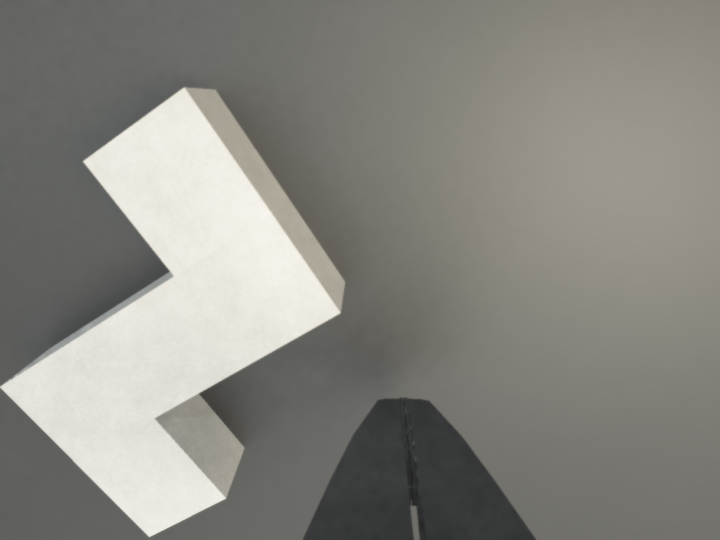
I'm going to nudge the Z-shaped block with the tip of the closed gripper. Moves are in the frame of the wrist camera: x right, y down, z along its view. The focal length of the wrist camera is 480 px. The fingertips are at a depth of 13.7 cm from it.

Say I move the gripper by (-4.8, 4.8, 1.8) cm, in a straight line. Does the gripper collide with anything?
No.

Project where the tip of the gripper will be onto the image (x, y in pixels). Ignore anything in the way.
(249, 538)
